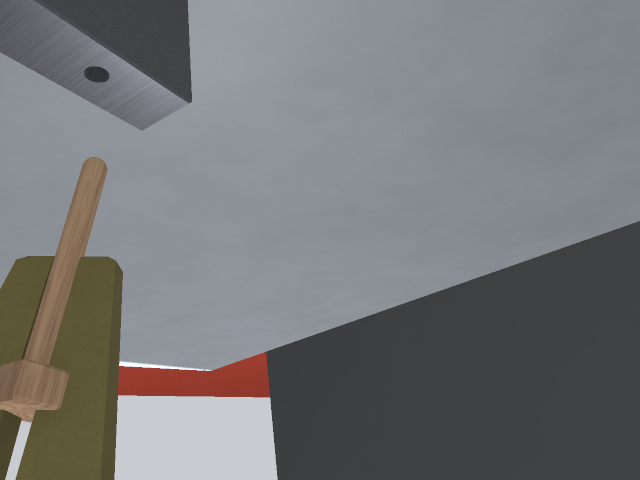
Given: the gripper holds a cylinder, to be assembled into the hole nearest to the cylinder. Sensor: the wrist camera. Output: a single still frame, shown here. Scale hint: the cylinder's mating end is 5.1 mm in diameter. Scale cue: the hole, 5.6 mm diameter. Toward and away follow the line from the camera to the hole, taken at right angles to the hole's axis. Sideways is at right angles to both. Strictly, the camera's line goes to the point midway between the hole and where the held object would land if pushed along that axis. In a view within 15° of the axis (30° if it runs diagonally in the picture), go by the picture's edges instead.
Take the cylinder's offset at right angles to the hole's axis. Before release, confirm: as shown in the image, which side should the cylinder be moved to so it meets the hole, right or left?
Left

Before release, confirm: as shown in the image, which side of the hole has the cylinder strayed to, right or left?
Right

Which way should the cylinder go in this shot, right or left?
It should go left.

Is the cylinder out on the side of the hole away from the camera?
Yes

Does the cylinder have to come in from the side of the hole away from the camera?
Yes

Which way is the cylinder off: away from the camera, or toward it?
away

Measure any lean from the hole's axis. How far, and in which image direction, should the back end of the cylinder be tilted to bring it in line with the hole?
10° to the right

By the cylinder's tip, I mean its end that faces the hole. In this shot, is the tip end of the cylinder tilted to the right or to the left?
It's tilted to the right.

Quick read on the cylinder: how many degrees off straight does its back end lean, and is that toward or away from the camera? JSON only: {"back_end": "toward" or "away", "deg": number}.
{"back_end": "toward", "deg": 4}

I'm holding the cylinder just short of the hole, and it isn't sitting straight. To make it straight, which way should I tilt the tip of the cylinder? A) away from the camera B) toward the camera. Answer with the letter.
B

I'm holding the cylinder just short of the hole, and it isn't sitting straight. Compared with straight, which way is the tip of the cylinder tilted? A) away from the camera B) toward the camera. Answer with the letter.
A
